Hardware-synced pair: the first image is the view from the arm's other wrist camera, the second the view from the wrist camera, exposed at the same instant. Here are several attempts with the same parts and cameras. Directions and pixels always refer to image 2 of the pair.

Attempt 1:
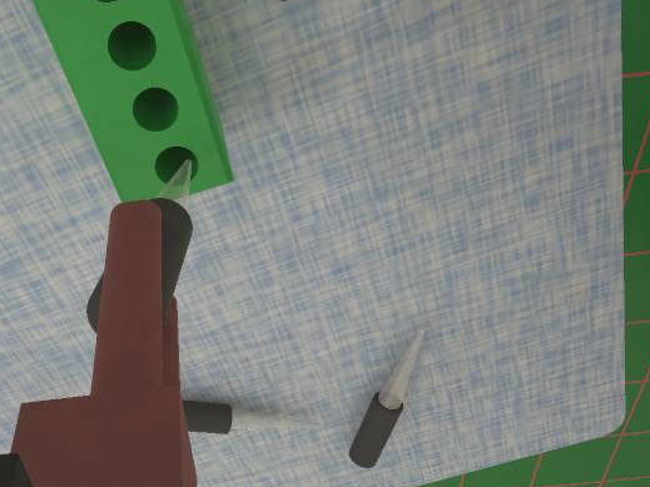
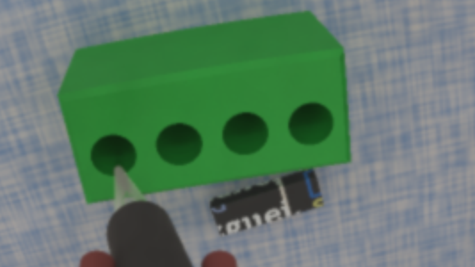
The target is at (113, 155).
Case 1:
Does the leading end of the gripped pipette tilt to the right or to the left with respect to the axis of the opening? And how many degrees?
7.4° left

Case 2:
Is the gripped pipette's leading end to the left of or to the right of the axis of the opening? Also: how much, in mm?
2.0 mm right

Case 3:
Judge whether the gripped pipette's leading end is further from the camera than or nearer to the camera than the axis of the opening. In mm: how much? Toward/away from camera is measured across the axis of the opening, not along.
3.6 mm further

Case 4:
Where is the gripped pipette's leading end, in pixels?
(118, 169)

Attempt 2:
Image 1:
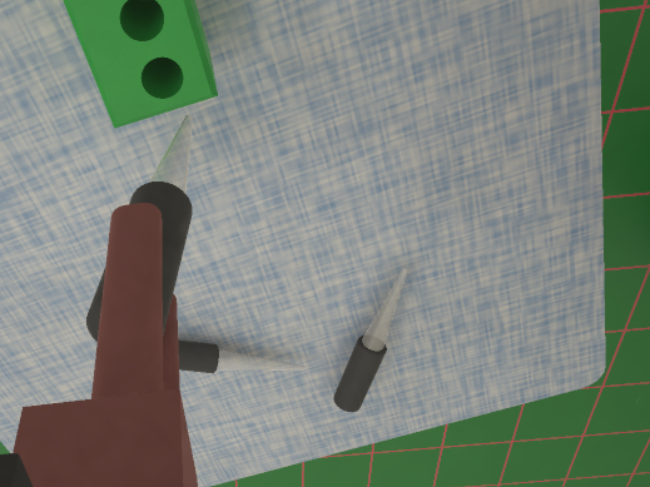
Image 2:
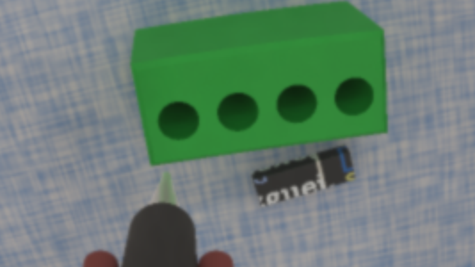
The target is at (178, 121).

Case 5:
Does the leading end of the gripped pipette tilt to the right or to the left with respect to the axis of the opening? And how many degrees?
1.3° right

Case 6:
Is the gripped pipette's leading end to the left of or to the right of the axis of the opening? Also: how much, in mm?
4.5 mm left

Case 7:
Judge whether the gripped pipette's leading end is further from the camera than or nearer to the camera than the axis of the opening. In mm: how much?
7.0 mm further

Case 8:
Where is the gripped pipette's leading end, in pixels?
(166, 175)

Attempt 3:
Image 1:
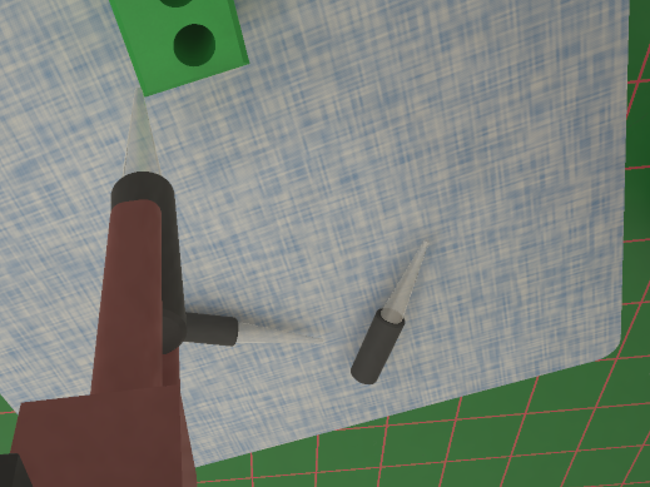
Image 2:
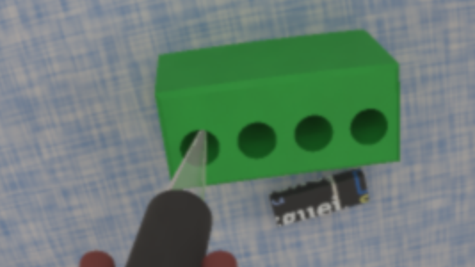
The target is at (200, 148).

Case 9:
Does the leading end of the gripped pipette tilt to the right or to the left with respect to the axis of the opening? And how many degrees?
8.0° right

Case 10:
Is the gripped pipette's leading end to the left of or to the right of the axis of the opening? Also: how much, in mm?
1.2 mm right

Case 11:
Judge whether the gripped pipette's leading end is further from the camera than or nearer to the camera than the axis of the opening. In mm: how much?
17.7 mm nearer

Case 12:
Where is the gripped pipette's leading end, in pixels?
(202, 133)

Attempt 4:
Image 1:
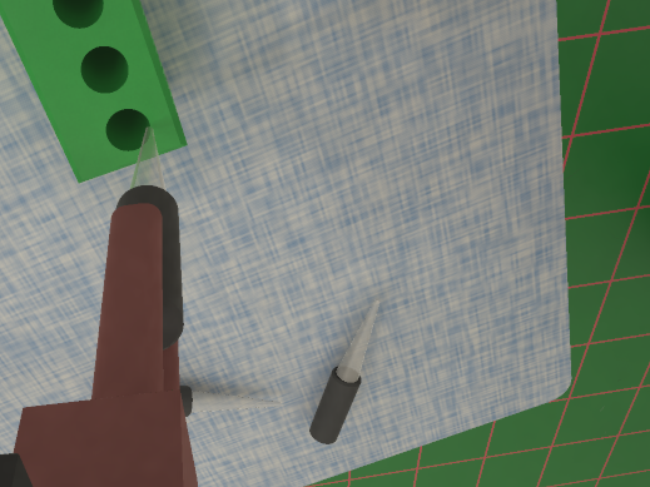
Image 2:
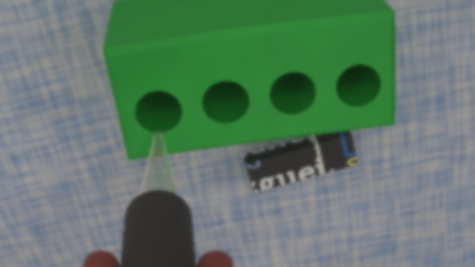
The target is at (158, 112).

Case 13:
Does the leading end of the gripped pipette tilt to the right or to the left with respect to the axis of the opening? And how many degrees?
0.2° left

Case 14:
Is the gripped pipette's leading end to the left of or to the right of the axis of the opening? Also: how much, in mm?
0.0 mm

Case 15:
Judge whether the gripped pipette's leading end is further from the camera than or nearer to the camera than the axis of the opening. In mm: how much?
6.3 mm further

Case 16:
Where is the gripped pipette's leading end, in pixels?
(158, 135)
